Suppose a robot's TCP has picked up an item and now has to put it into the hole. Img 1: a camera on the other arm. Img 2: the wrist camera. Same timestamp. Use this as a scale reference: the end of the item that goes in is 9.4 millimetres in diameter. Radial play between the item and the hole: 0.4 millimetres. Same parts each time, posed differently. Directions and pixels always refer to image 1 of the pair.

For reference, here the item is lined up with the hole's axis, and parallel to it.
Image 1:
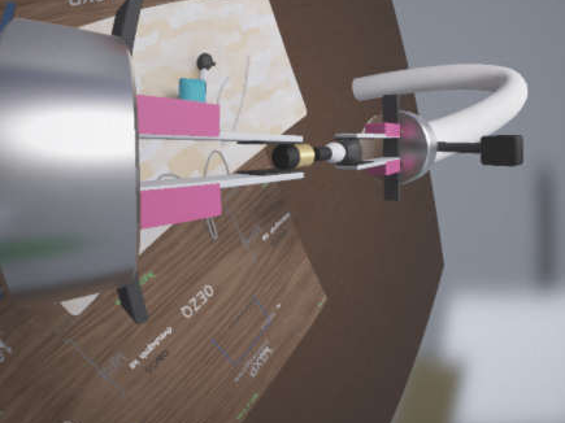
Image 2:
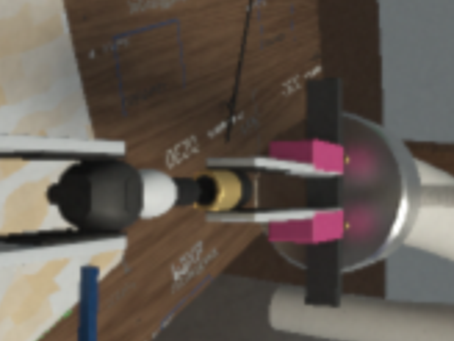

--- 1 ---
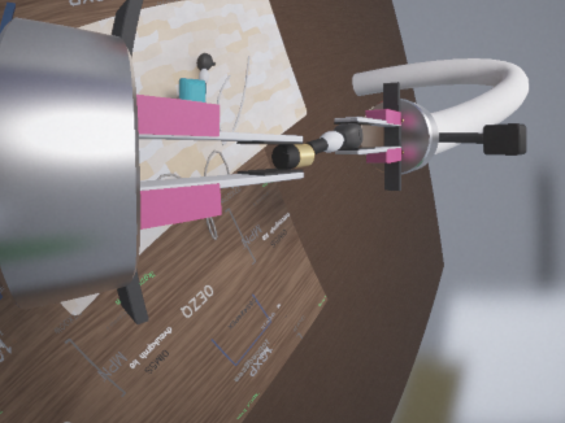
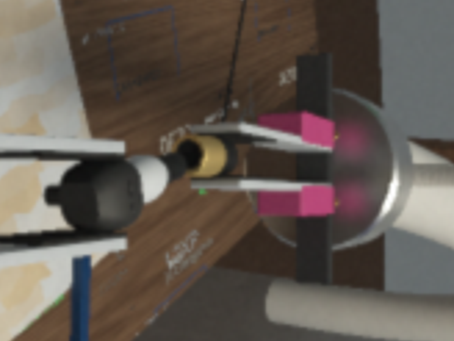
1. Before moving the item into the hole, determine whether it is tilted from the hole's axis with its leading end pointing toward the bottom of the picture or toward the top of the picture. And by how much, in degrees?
11° down
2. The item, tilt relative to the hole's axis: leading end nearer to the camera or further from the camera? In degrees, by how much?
7° further
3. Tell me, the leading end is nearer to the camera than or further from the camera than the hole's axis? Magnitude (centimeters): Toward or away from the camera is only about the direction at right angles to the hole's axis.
0.1 cm further
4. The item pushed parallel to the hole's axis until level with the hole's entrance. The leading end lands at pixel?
[303, 149]

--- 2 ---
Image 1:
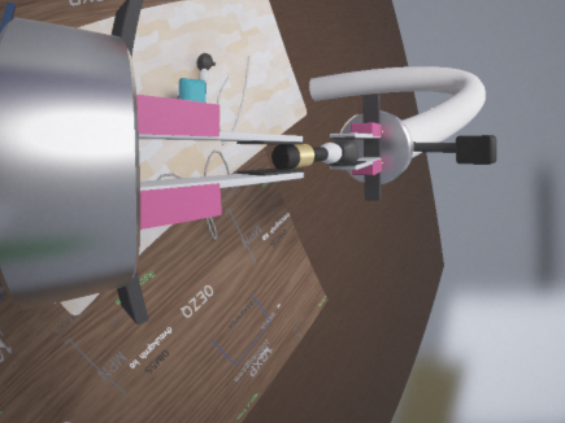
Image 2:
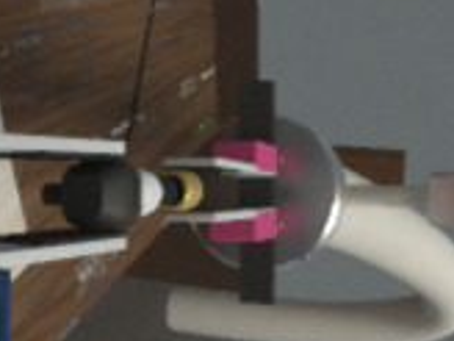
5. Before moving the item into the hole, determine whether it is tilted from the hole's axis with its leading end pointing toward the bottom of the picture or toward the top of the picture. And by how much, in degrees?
0°
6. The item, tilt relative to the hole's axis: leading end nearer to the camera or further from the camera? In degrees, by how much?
0°
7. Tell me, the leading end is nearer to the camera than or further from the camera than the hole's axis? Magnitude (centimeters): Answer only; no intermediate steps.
0.0 cm
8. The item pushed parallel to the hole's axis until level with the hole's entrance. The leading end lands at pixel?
[305, 155]
